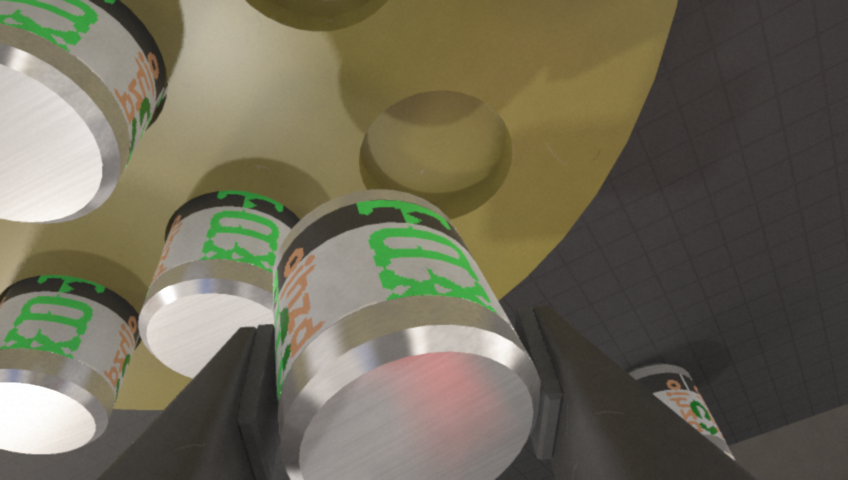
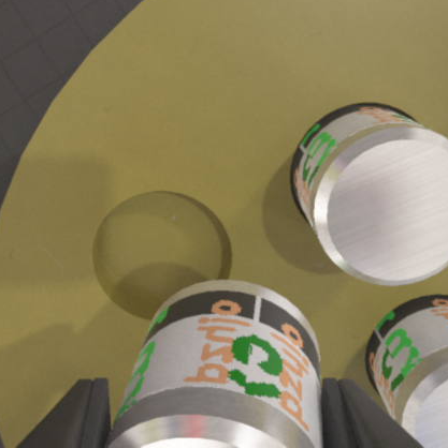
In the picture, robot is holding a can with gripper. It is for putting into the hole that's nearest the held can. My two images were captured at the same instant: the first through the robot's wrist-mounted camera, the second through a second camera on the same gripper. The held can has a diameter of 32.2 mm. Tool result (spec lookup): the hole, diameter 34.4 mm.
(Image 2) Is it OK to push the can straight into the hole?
Not yet. Swing the can's rear end 8° to the right and 9° toward the viewer, pivoting on its leading end. Shift the can 15.7 mm to the left and 2.8 mm toward the viewer. Then slide it straight in.
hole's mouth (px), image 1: [436, 161]
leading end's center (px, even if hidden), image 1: [370, 269]
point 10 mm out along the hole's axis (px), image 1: [441, 187]
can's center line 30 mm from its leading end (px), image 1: [408, 400]
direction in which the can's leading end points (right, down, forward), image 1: [-0.24, -0.51, 0.82]
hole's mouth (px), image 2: [162, 258]
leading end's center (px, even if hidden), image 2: [232, 346]
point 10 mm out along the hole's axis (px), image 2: [159, 274]
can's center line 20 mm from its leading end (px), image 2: [219, 424]
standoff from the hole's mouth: 36.6 mm
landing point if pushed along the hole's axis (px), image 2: [225, 271]
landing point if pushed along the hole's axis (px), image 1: [365, 153]
